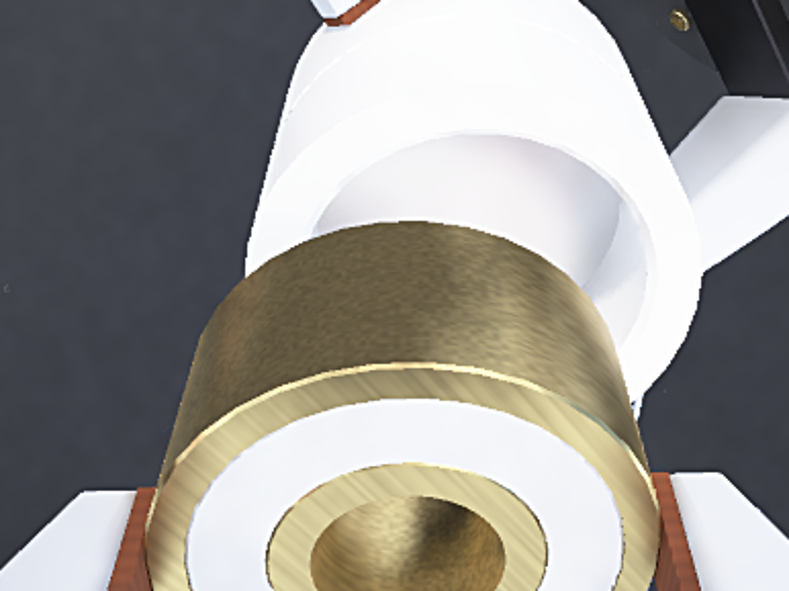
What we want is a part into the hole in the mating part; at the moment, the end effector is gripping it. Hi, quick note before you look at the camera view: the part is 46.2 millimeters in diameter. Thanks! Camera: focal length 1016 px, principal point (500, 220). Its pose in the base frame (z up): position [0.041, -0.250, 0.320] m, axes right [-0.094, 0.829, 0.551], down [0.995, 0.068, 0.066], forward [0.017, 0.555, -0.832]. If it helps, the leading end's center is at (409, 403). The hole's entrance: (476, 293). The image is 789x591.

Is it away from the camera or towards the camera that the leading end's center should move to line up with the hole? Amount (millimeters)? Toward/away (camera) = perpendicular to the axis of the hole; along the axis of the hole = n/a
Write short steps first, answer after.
Leading end at (409, 403), hole at (476, 293)
Gap along the axis ≈ 26.9 mm
Pushed straight in, it lands at (410, 264)
Its miss has a component of 31.7 px towards the camera
Scale that way ≈ 6.24 px/mm
Offset = 31.7 / 6.24 = 5.1 mm
So: 5.1 mm away
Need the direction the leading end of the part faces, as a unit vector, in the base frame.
[-0.49, 0.38, -0.78]
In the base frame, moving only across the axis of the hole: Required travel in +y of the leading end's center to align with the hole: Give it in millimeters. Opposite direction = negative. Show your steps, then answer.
Move right ≈ 8.5 mm, along [-0.13, 0.86, 0.50]
Move away from the camera ≈ 5.1 mm, along [0.86, 0.35, -0.37]
y: 8.5 × 0.86 + 5.1 × 0.35 = 9.1 mm
So: 9.1
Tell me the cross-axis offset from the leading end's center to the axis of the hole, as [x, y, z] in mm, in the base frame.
[3.2, 9.1, 2.4]
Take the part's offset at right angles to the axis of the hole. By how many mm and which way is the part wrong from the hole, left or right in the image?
8.5 mm left
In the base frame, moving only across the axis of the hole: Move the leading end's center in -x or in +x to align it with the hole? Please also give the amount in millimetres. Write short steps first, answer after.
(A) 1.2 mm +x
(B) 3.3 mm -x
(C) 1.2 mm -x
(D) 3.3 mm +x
Move right ≈ 8.5 mm, along [-0.13, 0.86, 0.50]
Move away from the camera ≈ 5.1 mm, along [0.86, 0.35, -0.37]
x: 8.5 × -0.13 + 5.1 × 0.86 = 3.3 mm
So: D
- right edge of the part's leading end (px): (620, 392)
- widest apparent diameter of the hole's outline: 348 px
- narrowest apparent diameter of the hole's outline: 284 px
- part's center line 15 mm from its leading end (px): (408, 508)
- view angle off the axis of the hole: 35 deg
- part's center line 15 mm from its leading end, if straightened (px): (408, 508)
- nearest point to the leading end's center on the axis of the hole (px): (488, 434)
